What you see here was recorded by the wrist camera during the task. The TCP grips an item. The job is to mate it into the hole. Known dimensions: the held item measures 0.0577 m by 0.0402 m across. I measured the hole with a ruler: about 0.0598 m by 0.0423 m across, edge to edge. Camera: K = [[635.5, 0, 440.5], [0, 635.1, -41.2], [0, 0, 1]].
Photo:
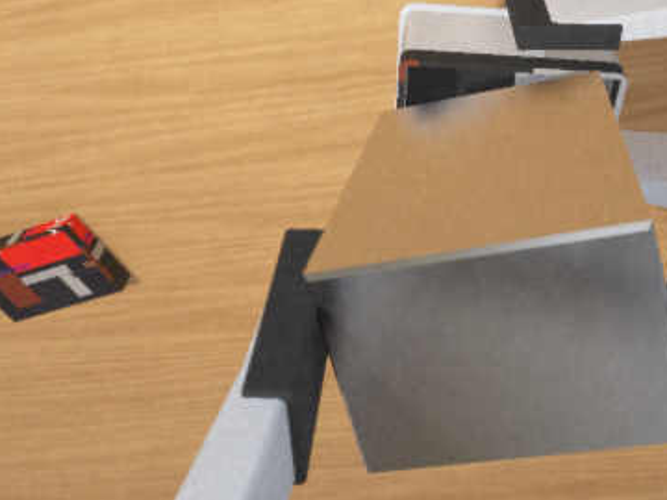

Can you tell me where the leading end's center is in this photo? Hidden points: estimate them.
(504, 160)
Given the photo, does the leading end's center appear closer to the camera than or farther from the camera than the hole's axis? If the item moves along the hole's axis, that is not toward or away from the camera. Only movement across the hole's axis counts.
closer
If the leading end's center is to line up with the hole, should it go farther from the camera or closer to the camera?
farther
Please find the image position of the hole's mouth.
(505, 131)
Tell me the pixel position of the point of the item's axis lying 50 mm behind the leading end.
(500, 292)
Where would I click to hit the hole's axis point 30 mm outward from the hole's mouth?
(514, 215)
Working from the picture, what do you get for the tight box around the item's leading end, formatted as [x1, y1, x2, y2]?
[386, 72, 625, 240]
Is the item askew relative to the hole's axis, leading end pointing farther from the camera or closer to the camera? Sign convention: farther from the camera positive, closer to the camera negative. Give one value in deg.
17
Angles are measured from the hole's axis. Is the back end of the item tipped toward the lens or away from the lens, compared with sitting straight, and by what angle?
Toward the lens, 17°
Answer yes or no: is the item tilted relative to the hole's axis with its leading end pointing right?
yes
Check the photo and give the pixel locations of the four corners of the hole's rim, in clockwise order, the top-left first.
(405, 65), (621, 79), (593, 189), (399, 177)
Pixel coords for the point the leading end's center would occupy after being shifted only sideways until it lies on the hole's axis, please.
(509, 173)
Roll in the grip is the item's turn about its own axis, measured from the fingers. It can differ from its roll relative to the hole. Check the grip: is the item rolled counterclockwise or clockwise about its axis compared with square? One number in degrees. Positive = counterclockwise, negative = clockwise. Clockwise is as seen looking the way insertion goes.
17
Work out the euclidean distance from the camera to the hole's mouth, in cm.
19.2 cm
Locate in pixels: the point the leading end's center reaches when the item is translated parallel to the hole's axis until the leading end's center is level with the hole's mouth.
(500, 118)
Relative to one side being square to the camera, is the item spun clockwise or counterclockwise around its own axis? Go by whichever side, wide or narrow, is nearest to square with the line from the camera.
counterclockwise
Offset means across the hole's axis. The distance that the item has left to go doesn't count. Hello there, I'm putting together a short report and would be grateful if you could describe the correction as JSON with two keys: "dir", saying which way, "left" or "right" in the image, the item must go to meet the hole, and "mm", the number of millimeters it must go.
{"dir": "right", "mm": 0.9}
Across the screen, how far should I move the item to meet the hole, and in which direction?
0.9 mm to the right
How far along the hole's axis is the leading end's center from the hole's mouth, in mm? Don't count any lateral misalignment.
16.1 mm
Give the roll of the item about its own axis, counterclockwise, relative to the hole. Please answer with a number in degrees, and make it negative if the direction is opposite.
19
